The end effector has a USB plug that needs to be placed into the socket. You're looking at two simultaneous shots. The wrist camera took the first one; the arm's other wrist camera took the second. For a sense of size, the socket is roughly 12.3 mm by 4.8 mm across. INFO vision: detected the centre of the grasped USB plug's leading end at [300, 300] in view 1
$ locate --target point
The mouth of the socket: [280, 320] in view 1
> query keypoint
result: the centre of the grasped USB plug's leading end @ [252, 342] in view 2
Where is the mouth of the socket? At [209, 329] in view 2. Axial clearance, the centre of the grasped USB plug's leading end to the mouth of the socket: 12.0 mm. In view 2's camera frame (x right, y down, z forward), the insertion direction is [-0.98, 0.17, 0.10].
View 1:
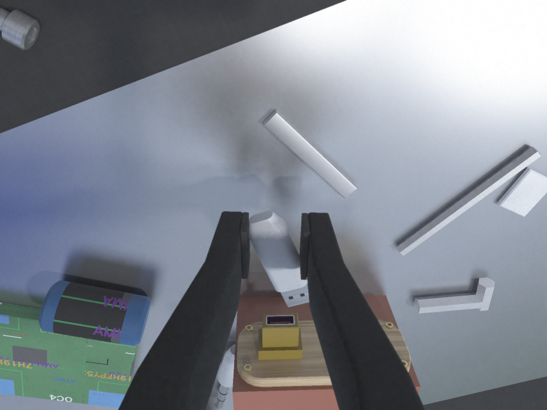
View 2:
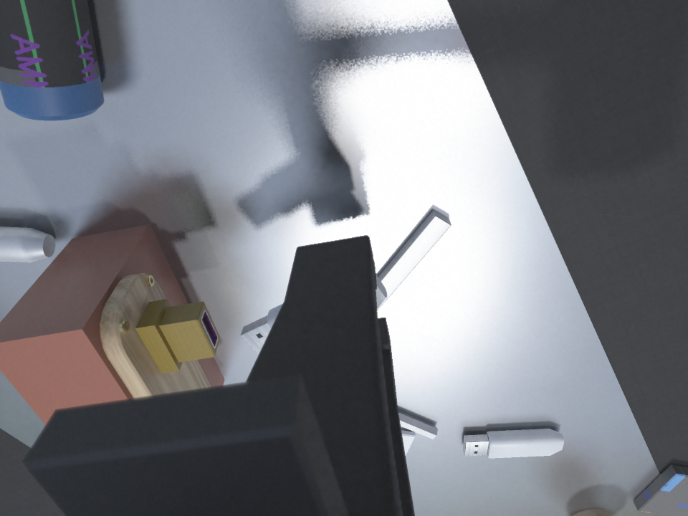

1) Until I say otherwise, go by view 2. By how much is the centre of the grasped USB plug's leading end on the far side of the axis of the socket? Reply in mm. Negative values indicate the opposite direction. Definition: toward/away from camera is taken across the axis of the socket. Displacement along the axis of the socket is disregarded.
5.8
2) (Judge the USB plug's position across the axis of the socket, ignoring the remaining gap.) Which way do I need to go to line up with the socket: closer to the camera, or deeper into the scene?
Closer to the camera.
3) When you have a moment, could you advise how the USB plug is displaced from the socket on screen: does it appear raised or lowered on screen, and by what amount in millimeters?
Lowered, 6.7 mm
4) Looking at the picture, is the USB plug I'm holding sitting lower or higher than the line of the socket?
lower
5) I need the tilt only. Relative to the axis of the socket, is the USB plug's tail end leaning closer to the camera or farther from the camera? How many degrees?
15° closer
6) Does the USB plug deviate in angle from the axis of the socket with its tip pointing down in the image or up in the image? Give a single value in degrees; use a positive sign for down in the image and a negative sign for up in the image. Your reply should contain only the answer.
14
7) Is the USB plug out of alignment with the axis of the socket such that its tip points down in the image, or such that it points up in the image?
Down
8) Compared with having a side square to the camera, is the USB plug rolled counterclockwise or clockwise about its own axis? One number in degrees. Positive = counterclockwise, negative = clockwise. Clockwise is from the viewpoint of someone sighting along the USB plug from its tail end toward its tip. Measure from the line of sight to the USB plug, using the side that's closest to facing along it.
32
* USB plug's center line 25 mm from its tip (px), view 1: [282, 262]
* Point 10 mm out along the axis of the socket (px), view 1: [280, 304]
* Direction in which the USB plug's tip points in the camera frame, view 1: [0.33, 0.78, 0.53]
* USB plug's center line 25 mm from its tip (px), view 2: [312, 314]
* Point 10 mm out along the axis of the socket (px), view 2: [238, 324]
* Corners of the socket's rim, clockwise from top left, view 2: [205, 310], [217, 337], [214, 347], [201, 320]
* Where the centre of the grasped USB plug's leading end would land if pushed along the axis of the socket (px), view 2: [218, 347]
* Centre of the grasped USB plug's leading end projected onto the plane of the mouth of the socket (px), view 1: [299, 319]
